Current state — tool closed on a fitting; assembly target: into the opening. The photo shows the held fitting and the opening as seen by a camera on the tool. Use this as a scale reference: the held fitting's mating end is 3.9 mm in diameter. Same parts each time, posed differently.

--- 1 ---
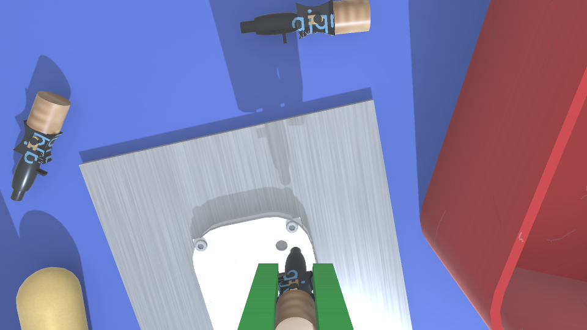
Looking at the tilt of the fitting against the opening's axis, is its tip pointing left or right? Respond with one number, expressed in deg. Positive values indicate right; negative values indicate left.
0.0

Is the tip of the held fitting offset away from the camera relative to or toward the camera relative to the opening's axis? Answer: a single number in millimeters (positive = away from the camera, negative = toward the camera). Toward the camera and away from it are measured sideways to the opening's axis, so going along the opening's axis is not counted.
-2.5

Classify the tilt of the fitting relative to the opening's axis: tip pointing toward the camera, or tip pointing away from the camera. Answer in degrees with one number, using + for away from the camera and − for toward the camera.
0.0

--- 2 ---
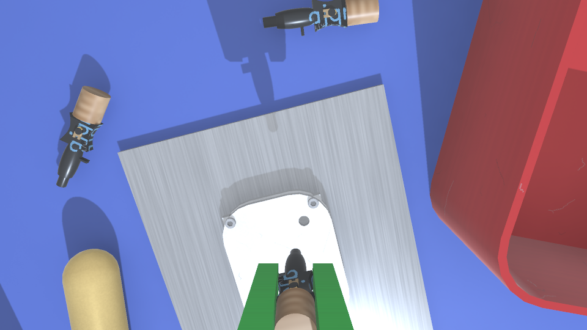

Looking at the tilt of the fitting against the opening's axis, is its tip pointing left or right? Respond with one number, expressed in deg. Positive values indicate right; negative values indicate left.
0.0

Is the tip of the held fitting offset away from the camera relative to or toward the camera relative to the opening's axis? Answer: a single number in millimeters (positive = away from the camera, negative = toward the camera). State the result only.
2.6

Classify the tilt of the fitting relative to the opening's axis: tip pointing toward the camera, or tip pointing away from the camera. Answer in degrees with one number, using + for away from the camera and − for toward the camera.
0.0

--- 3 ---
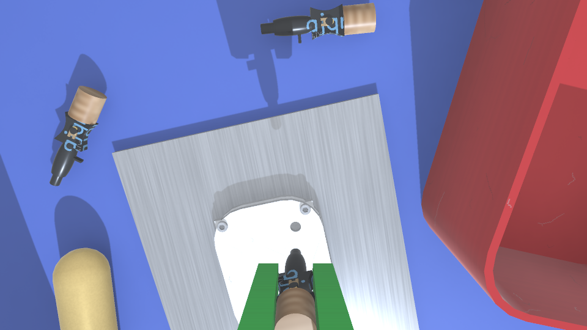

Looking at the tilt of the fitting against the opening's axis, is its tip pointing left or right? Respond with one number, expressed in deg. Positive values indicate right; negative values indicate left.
0.0

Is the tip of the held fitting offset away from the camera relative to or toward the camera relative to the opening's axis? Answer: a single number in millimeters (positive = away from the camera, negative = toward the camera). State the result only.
0.0

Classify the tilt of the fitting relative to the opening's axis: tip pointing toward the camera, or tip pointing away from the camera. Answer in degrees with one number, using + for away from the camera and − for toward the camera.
0.0

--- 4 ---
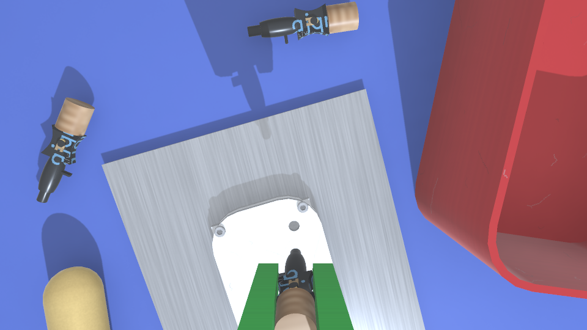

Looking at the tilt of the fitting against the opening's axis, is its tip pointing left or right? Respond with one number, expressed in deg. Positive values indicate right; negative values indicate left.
4.6

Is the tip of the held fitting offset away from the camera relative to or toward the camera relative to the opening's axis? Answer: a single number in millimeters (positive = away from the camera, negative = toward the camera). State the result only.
2.0

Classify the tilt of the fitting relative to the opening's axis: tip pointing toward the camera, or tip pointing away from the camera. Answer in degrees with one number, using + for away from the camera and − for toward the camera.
-3.2

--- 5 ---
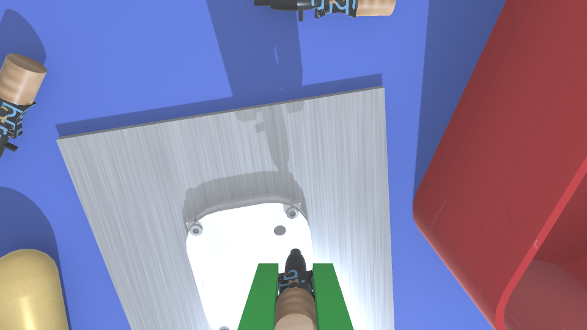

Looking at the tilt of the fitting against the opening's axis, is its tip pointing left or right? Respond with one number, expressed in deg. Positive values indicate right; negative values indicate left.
5.3

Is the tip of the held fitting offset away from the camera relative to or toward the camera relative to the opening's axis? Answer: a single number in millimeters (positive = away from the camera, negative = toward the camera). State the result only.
4.4

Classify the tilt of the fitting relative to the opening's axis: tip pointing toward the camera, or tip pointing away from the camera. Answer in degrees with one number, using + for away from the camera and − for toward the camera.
10.3

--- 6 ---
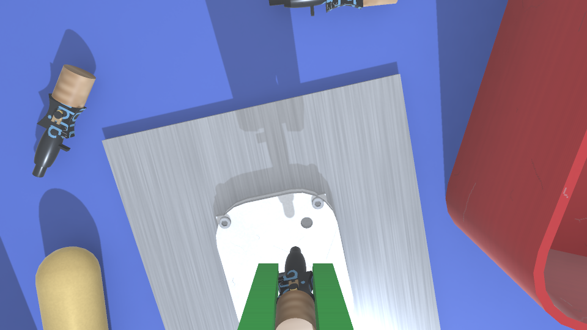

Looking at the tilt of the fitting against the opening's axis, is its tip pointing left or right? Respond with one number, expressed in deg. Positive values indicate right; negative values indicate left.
0.0

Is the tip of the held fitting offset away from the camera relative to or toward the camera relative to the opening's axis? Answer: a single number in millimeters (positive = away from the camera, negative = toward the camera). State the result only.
7.0

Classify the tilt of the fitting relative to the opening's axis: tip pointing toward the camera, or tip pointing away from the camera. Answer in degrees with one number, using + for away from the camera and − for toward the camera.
-2.6

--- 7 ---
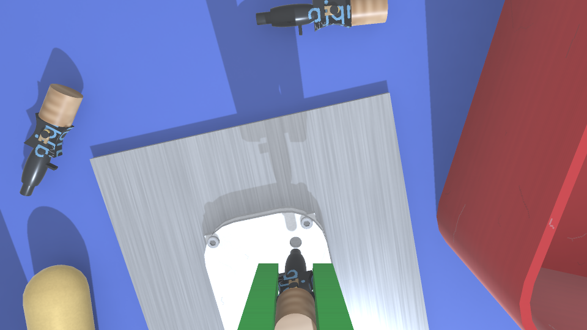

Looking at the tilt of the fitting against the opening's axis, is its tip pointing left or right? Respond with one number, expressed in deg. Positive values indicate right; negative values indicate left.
-0.2

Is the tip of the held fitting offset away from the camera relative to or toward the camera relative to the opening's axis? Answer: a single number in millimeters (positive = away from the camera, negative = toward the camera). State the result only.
1.4

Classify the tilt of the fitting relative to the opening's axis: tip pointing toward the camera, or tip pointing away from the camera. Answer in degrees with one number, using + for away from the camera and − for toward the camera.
0.0

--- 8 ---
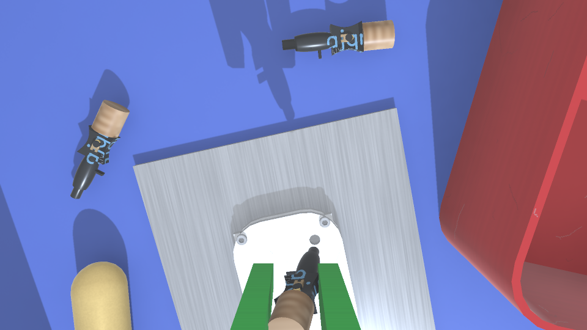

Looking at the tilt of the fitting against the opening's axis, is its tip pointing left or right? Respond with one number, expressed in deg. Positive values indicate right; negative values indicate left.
12.6

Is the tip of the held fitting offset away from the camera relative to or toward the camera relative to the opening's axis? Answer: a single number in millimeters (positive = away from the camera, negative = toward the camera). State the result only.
-5.2

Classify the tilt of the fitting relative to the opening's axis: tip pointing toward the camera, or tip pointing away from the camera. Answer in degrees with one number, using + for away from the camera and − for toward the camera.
-4.5
